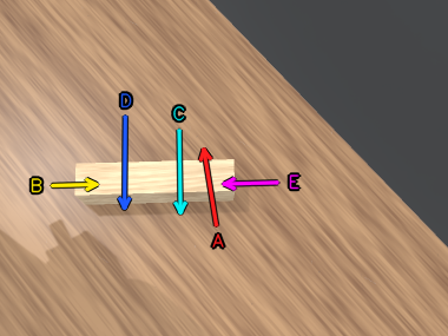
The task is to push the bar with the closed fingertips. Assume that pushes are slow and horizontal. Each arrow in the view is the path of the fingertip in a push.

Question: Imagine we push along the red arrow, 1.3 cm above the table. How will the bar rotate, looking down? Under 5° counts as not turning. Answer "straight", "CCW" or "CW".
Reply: CCW
